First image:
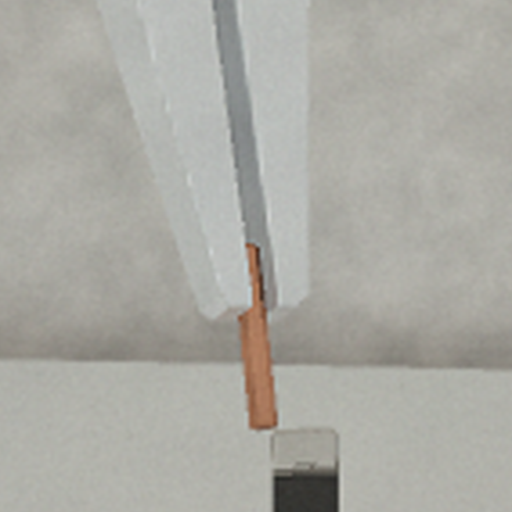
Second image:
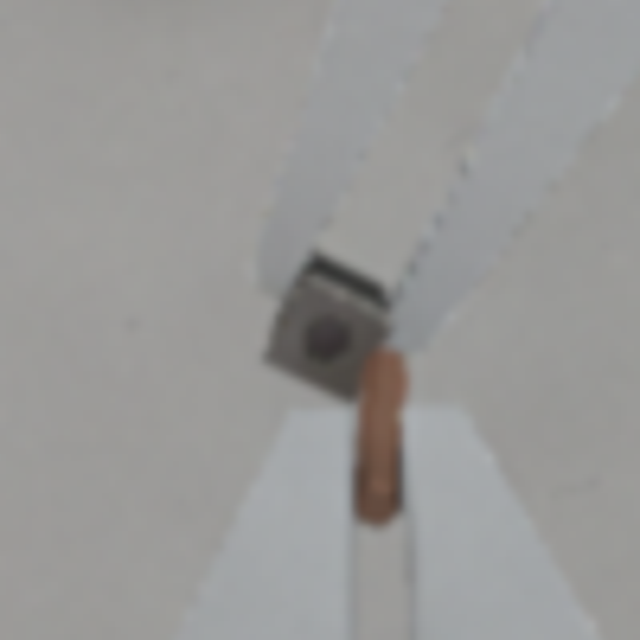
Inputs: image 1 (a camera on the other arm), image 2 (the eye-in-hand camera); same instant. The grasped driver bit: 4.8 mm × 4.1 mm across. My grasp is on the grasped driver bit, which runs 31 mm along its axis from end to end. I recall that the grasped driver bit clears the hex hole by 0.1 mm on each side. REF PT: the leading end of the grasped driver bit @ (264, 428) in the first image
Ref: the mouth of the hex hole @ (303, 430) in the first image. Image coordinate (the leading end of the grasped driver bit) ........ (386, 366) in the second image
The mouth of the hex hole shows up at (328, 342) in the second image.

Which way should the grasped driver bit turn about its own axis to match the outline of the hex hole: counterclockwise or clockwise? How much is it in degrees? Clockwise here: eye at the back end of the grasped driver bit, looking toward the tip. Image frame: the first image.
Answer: Can't tell exactly from this view: probably between 31° clockwise and 2° counterclockwise. I'd look again from closer, or from another side.

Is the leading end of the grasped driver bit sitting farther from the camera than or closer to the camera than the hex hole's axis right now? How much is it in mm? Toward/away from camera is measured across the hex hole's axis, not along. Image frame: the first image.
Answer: closer, 0.7 mm

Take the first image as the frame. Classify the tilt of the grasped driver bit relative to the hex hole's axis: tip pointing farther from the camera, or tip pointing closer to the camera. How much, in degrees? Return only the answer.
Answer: closer, 15°

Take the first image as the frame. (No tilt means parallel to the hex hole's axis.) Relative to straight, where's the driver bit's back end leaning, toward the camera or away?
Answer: It's leaning away from the camera.

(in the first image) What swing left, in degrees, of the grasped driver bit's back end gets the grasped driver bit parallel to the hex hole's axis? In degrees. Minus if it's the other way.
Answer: -4
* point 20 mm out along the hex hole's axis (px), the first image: (299, 307)
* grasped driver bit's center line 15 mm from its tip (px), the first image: (255, 339)
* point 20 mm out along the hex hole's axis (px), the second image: (326, 371)
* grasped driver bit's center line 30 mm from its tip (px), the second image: (376, 500)
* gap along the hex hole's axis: 0.6 mm
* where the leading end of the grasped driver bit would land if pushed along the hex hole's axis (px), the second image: (386, 365)
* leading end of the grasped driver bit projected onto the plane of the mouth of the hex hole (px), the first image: (264, 431)
